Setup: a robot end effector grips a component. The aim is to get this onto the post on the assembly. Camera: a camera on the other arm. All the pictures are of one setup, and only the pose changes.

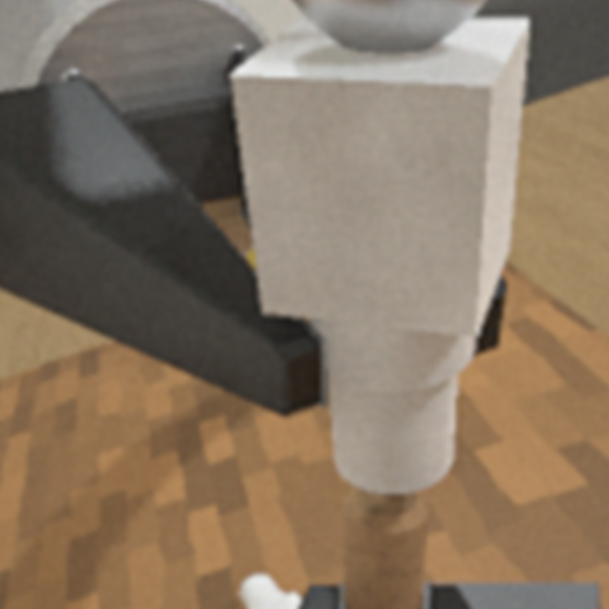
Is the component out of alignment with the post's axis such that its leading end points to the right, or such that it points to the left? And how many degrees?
Right, 2 deg

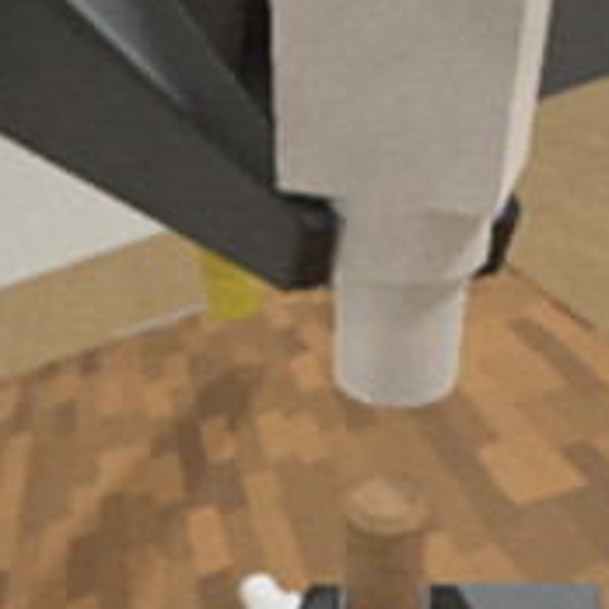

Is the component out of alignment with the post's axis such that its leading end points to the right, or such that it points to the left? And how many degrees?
Left, 2 deg

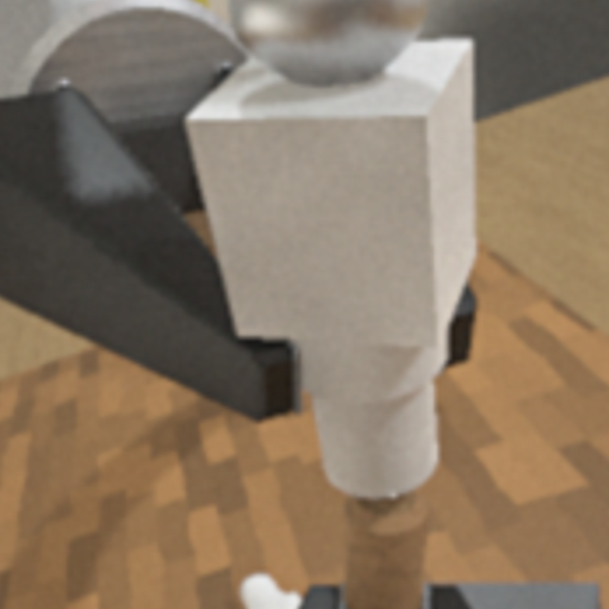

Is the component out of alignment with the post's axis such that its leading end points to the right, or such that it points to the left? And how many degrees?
Right, 6 deg

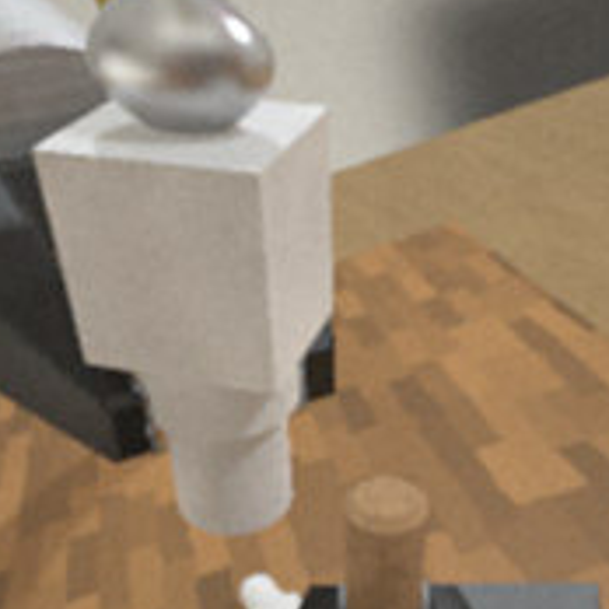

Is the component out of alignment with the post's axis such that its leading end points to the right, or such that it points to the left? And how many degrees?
0 deg
